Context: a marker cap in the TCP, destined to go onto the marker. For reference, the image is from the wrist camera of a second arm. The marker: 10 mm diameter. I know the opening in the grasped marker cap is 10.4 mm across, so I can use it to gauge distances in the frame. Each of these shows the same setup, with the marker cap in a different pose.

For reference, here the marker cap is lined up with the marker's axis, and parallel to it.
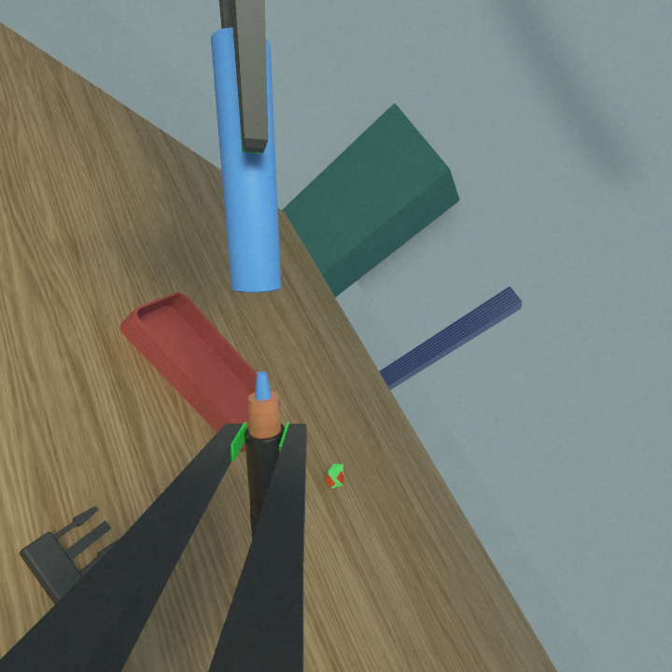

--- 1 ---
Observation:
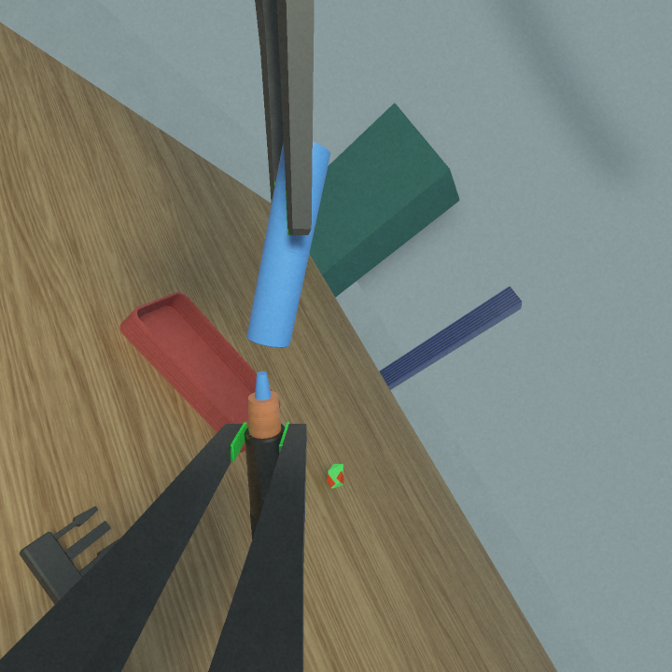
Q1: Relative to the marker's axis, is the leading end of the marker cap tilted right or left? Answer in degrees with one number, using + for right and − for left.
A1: -13.9
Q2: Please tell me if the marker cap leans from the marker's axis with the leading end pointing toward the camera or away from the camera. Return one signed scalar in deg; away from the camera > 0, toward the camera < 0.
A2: -2.1
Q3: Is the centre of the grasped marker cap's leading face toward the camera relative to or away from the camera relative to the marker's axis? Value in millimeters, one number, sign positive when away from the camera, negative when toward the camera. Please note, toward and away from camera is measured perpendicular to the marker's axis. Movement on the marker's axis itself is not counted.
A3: 7.4
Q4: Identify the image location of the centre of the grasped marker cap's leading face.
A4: [268, 341]

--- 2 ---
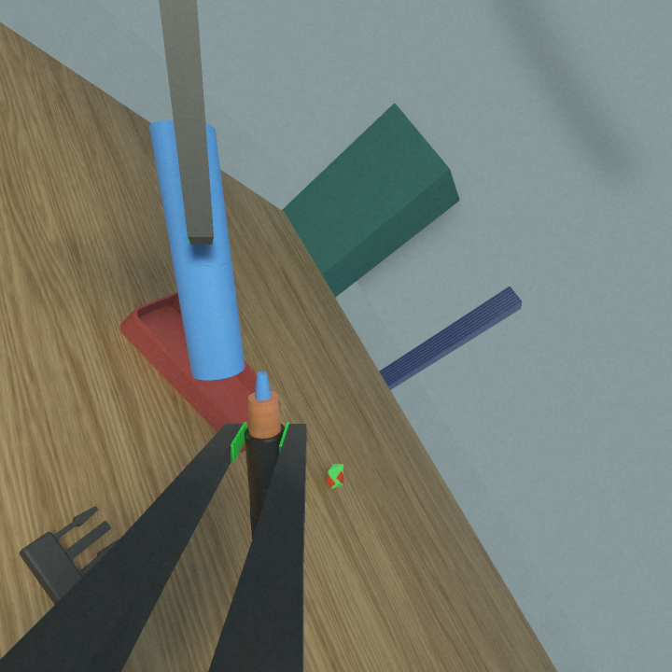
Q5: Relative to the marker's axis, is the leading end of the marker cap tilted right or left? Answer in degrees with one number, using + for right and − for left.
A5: 2.5
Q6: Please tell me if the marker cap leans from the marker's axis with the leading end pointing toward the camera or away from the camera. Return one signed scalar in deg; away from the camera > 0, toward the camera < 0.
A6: 0.0
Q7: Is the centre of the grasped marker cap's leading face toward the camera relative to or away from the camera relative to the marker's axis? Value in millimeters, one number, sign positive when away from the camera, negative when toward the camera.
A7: -7.3
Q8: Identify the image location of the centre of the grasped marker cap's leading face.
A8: [219, 371]

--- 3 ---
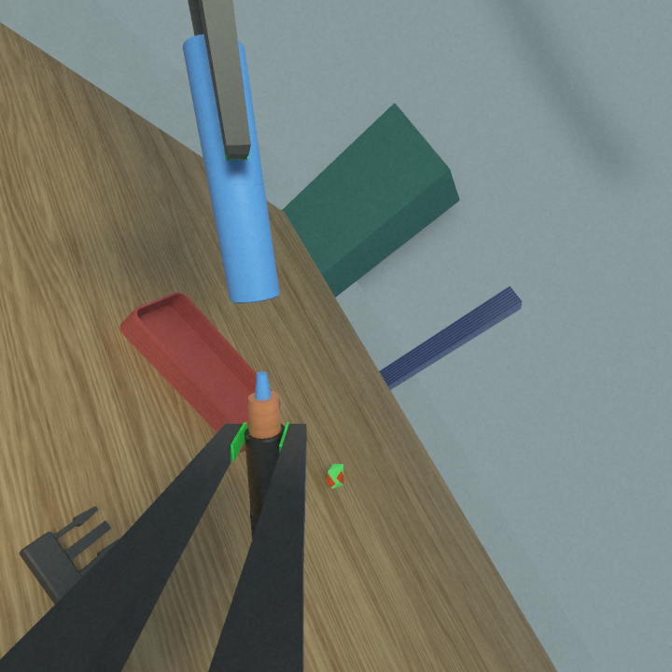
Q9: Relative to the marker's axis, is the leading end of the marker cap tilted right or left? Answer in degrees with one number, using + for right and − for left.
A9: 5.5
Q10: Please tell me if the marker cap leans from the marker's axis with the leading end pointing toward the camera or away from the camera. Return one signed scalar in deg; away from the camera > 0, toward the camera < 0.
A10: 0.3
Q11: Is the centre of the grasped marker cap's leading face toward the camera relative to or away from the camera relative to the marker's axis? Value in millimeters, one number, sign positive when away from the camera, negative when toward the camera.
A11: -1.7
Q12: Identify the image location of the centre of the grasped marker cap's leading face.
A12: [255, 297]

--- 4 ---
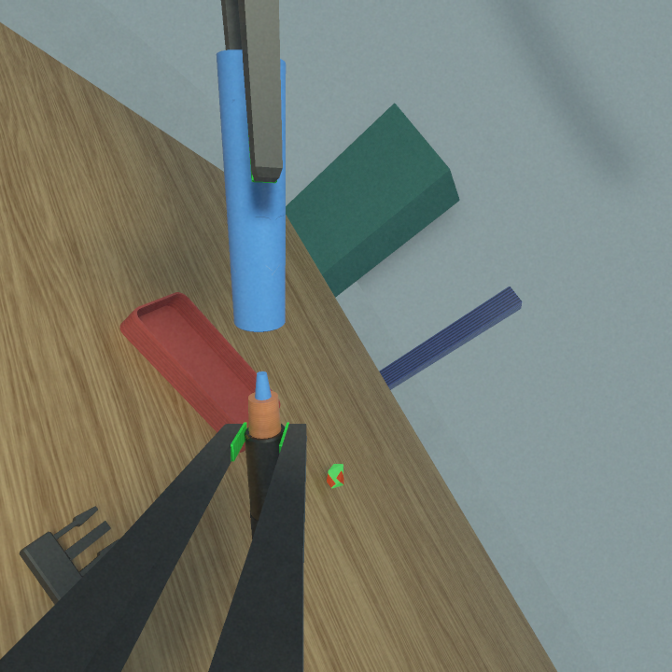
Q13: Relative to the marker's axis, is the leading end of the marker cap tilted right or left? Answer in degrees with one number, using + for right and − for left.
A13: -1.5
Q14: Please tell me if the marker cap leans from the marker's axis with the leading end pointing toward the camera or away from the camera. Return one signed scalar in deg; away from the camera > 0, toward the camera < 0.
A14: 10.4
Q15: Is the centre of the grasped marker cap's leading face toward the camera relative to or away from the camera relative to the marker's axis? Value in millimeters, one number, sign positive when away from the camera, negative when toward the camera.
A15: -5.3
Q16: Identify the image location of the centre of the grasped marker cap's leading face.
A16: [259, 321]

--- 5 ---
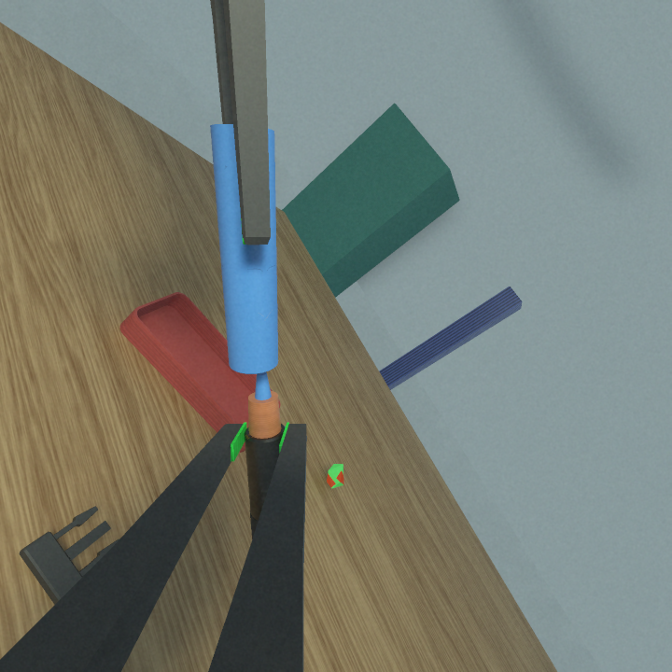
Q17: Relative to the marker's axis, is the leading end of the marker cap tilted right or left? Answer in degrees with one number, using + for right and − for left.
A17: -1.1
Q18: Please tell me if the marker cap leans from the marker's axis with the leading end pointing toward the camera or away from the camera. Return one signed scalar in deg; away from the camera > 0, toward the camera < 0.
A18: 7.7
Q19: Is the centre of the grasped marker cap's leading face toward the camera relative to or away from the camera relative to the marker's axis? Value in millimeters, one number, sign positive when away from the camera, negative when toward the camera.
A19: -4.3
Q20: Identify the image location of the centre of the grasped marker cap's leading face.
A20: [254, 362]

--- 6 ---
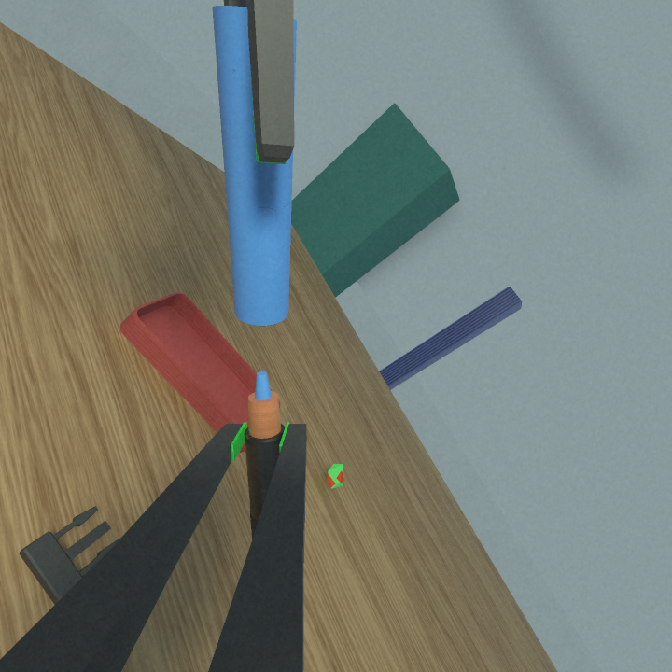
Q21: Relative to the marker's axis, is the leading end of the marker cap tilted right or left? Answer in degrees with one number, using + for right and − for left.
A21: -1.7
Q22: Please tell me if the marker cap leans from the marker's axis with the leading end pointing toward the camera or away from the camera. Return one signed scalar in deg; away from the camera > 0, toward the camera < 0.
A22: 19.8
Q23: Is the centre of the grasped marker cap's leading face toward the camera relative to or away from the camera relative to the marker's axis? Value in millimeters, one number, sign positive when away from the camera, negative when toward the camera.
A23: -9.6
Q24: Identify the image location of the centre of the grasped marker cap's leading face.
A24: [262, 312]

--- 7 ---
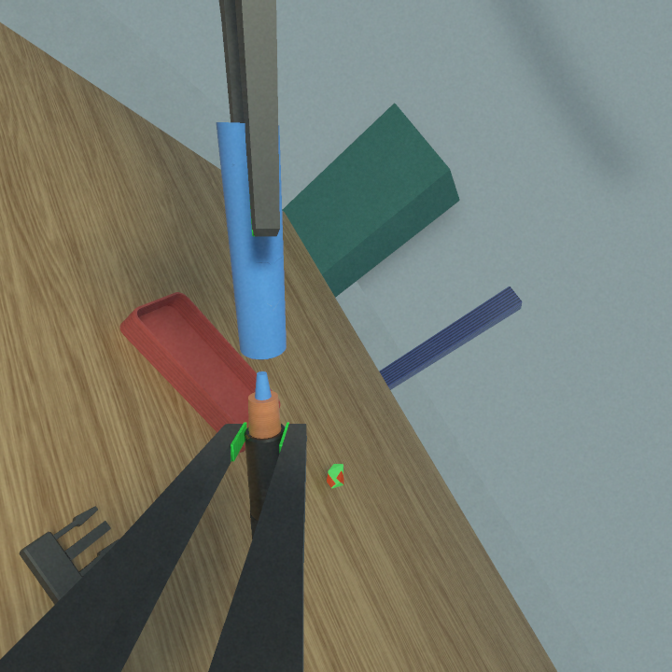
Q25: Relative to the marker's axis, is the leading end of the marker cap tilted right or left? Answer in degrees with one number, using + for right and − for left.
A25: 0.5
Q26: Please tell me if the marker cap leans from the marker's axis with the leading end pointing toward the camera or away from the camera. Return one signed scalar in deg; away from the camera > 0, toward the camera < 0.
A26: 13.4
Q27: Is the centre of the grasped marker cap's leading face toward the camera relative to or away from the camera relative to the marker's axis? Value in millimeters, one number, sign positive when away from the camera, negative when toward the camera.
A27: 2.1
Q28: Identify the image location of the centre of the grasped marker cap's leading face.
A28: [263, 347]
